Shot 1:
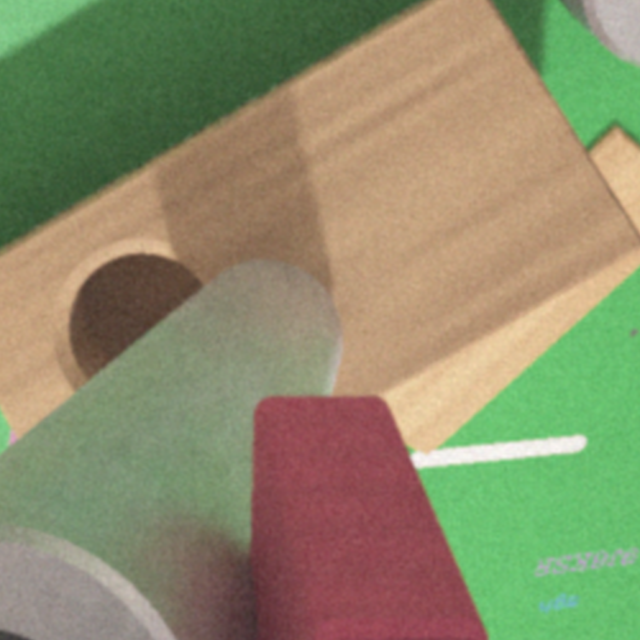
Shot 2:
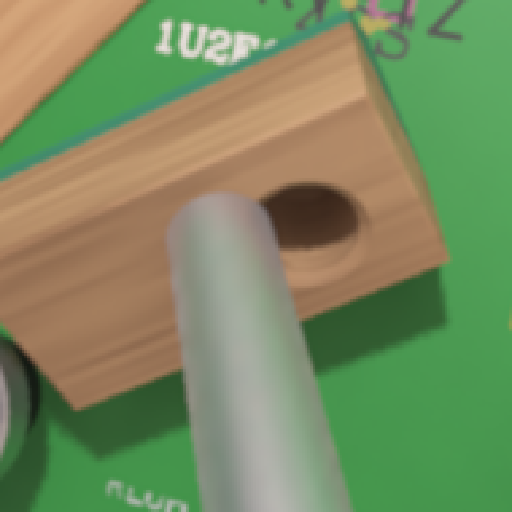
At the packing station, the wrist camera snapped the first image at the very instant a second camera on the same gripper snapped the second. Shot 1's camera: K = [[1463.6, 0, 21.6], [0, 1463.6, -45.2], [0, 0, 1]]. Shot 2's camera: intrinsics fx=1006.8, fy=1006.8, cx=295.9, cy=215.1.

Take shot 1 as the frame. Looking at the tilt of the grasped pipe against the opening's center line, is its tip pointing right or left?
Right
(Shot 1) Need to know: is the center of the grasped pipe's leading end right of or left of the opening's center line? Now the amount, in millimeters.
15.1 mm right
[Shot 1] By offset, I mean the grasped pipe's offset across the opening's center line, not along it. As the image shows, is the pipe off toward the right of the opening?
Yes
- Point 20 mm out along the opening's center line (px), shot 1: (136, 359)
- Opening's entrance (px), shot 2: (306, 235)
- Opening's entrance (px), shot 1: (142, 331)
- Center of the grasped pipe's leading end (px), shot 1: (266, 335)
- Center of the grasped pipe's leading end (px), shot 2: (219, 236)
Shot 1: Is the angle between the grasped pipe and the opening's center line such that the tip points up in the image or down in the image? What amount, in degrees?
1° down
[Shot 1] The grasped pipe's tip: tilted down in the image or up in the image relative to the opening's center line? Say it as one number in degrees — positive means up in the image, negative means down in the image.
-1
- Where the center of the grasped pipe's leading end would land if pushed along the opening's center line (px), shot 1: (266, 333)
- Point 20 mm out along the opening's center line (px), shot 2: (314, 308)
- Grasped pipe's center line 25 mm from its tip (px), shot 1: (245, 368)
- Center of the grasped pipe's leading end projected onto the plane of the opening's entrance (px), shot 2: (219, 232)
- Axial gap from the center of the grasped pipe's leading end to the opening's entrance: 1.4 mm
